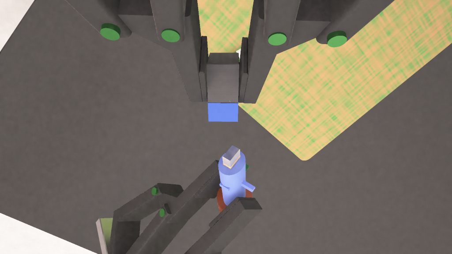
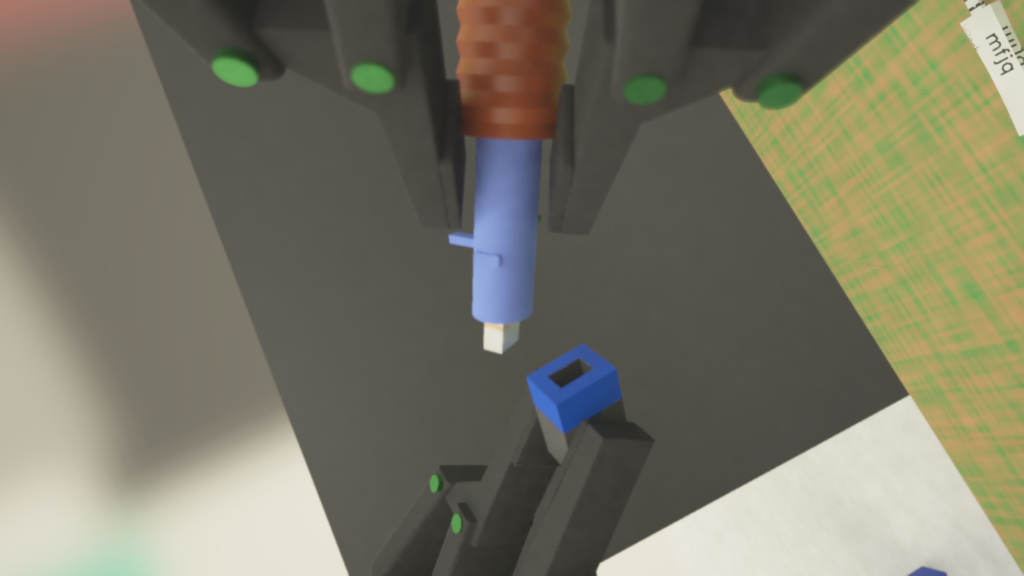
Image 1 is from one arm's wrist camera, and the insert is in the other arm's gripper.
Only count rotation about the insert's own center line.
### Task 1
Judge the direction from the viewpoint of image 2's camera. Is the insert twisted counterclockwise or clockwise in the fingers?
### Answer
Clockwise
